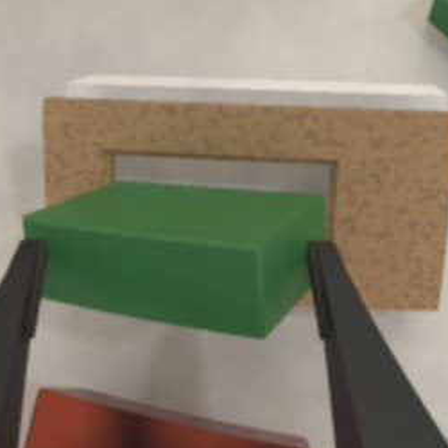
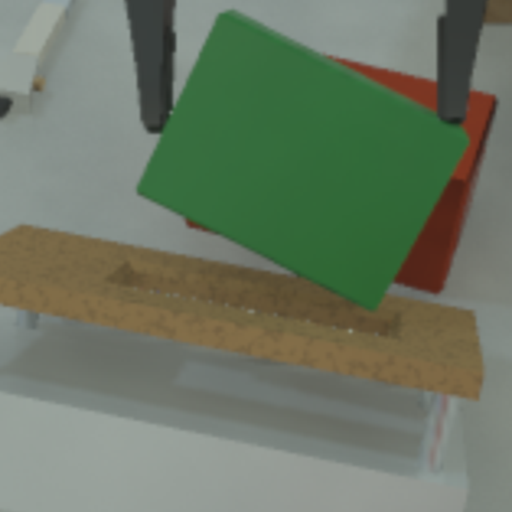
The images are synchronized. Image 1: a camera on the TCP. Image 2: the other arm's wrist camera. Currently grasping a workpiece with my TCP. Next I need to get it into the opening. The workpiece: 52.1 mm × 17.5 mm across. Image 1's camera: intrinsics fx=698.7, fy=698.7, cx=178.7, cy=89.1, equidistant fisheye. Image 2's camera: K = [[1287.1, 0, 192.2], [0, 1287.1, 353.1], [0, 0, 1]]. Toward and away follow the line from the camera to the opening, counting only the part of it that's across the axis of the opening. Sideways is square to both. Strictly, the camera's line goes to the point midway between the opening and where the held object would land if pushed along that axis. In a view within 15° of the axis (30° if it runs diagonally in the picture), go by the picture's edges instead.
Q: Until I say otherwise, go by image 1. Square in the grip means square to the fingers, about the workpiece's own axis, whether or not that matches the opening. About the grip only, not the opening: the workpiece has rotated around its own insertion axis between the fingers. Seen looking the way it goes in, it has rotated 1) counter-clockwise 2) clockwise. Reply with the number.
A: 1
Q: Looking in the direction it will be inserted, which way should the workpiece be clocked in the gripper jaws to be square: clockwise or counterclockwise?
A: Clockwise
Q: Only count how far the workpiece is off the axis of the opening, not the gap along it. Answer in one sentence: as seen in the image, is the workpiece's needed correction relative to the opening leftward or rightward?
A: Its needed correction is leftward.
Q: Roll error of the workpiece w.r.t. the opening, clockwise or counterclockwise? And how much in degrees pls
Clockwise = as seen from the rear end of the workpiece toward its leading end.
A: Counterclockwise, 4 degrees
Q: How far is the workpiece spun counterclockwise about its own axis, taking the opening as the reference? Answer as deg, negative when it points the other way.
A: +4
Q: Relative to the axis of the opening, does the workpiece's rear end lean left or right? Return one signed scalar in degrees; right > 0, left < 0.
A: -16
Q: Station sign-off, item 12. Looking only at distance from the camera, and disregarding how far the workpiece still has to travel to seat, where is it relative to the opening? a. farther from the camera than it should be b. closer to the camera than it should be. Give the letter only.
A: a
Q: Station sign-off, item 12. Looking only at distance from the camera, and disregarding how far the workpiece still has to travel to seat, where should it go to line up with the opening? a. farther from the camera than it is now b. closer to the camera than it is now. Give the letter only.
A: b
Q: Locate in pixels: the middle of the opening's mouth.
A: [216, 201]
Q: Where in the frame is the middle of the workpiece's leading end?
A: [217, 223]
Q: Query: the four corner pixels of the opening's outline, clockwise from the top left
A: [108, 155], [330, 166], [326, 246], [109, 232]
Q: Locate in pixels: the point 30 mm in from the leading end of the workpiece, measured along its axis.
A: [152, 263]
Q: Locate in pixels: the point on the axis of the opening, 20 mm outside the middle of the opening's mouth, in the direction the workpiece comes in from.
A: [203, 227]
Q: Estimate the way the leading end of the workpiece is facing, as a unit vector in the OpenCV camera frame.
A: [0.47, -0.10, 0.88]
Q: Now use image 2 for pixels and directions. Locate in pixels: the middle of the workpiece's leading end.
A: [257, 244]
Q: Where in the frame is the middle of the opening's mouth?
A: [255, 297]
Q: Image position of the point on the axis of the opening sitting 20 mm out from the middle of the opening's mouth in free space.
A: [273, 199]
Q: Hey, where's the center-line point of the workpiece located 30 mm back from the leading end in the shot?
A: [327, 108]
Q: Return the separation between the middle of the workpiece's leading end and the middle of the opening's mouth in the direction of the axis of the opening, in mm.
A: 10 mm
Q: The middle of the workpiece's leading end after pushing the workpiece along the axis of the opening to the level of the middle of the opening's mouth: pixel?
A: [248, 293]
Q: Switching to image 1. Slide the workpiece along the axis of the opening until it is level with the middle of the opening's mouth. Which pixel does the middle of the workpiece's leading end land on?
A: [223, 210]
